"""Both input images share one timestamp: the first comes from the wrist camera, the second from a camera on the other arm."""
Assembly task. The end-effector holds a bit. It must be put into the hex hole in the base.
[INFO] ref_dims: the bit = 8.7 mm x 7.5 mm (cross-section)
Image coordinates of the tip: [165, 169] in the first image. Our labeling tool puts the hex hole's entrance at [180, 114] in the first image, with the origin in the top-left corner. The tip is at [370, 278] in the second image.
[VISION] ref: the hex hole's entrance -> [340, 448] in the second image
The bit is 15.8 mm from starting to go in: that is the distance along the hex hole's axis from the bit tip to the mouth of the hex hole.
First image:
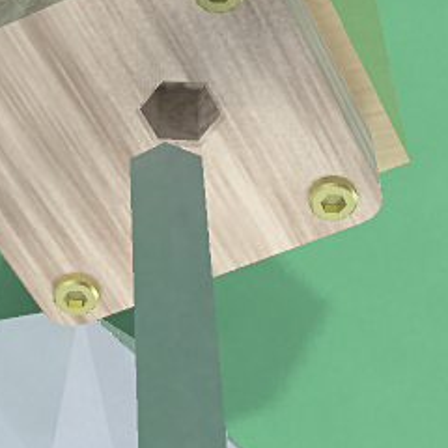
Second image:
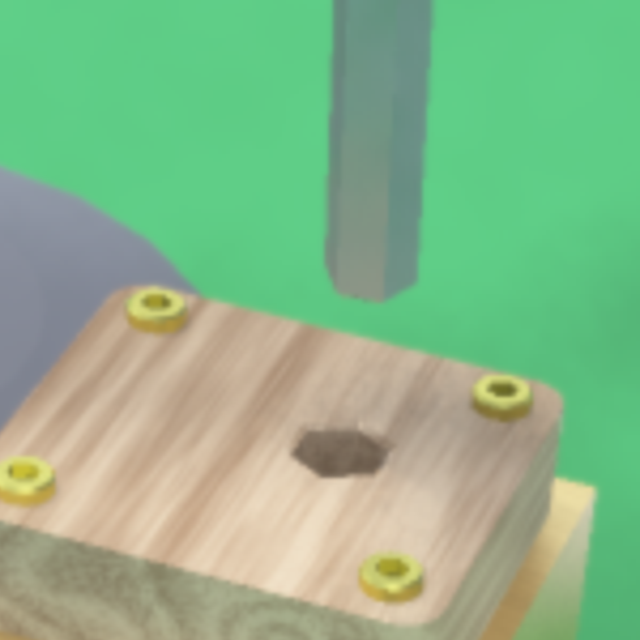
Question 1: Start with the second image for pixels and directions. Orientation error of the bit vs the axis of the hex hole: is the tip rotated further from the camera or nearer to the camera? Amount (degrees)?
6° further
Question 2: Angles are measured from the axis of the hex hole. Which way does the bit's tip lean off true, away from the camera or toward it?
Away
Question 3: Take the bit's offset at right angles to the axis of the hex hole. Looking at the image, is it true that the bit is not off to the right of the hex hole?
No
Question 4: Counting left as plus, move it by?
1.5 mm
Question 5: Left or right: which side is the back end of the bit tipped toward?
Left
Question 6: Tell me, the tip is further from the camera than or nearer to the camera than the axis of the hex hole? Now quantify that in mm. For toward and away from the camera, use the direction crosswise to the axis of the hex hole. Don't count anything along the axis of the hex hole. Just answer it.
3.8 mm further
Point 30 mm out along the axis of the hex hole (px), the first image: [179, 286]
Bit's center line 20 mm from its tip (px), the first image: [174, 311]
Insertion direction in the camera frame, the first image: [0.01, -0.57, 0.82]
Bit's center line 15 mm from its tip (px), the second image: [377, 137]
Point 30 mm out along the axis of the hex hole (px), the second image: [363, 156]
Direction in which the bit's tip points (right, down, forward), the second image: [-0.06, 0.69, 0.72]
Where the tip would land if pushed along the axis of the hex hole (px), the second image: [358, 427]
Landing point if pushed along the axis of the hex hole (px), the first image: [167, 86]
